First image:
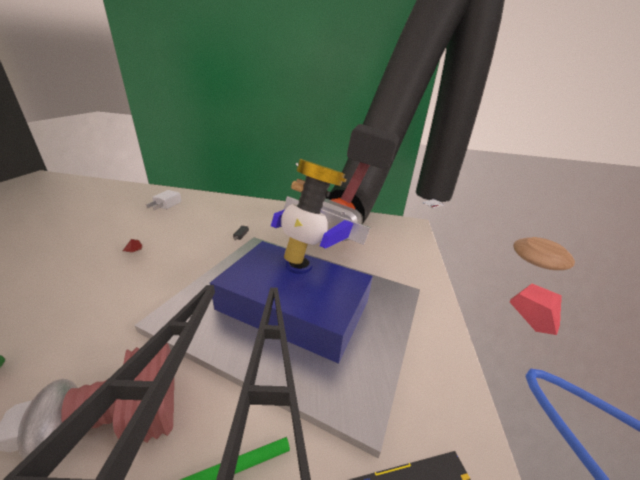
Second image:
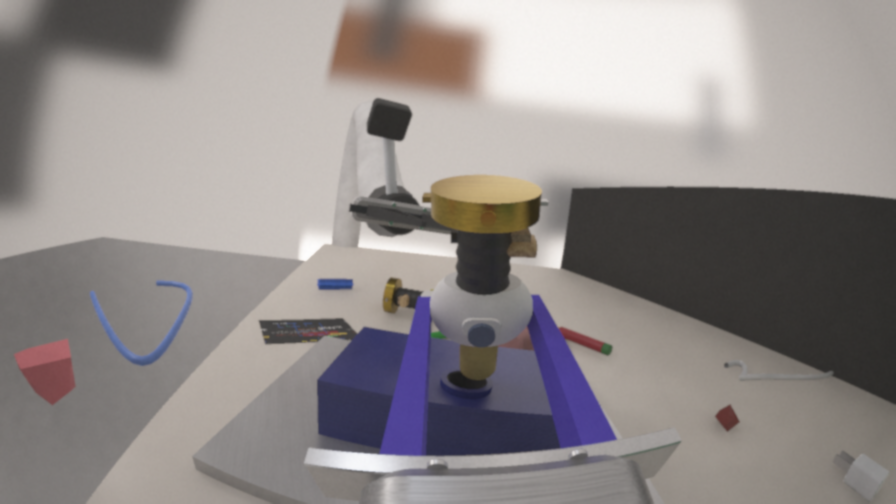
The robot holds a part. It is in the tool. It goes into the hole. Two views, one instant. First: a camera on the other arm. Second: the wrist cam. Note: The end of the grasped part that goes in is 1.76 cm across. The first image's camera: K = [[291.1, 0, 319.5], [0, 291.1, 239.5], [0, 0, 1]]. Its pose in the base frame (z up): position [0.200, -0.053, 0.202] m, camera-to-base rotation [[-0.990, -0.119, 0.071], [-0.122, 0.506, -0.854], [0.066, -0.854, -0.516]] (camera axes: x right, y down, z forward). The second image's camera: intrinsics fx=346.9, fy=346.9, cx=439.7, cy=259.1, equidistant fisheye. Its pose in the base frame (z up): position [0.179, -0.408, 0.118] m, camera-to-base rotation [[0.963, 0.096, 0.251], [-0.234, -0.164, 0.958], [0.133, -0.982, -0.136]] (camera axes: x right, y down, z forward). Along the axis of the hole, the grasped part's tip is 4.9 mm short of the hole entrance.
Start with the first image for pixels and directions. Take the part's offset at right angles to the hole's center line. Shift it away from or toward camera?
Away
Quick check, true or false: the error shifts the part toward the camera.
True
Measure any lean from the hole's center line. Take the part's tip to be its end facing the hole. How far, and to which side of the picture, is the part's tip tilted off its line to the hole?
15.1° to the left
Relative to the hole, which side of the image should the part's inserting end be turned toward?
Right
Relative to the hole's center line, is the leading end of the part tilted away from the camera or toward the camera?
toward
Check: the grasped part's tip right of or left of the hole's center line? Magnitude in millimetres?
left, 6.0 mm
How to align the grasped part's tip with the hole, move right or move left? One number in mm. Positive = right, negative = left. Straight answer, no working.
6.0
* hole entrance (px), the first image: (299, 262)
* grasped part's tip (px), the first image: (292, 259)
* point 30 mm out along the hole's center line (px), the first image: (300, 234)
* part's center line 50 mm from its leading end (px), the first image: (309, 207)
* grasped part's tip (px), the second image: (477, 367)
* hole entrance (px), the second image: (467, 379)
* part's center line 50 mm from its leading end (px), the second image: (482, 276)
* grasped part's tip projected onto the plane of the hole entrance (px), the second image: (475, 376)
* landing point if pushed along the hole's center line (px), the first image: (292, 263)
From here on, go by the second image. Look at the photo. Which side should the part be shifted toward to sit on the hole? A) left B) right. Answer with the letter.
A
